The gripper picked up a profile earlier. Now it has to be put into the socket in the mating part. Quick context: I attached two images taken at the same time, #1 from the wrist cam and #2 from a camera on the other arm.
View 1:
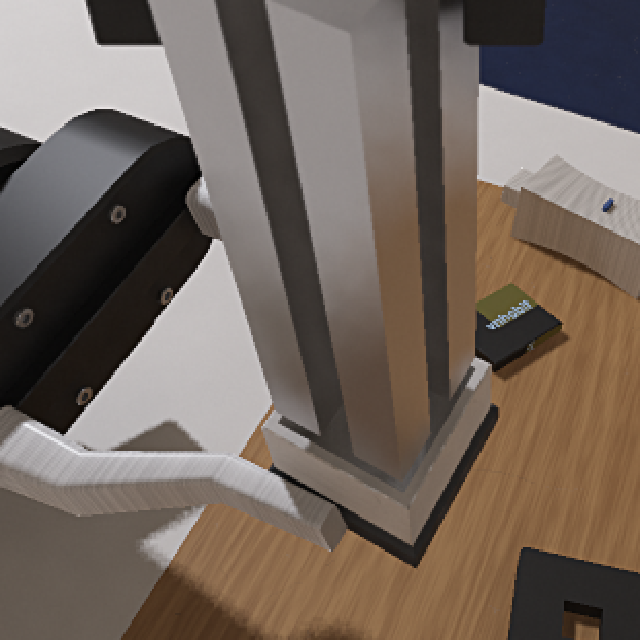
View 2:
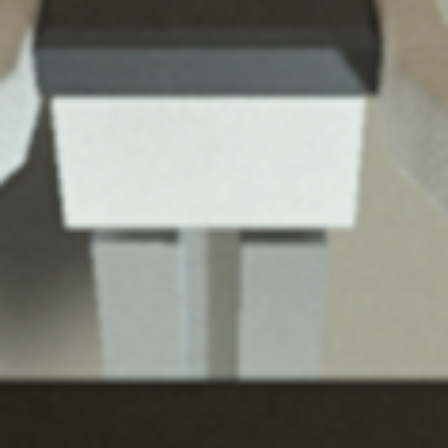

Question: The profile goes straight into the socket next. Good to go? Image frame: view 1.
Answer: Yes. It's lined up and straight, so guide it straight in.
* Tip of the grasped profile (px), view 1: [376, 383]
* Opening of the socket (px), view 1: [378, 395]
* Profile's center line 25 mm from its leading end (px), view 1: [368, 324]
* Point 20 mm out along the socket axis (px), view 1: [372, 350]
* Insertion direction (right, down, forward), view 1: [0.01, 0.66, 0.75]
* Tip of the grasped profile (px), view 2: [211, 162]
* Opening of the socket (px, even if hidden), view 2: [211, 133]
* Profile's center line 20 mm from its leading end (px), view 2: [212, 261]
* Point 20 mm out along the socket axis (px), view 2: [212, 236]
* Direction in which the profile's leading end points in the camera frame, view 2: [0.00, -0.80, -0.60]
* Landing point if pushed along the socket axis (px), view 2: [211, 132]
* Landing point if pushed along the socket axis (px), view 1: [378, 395]
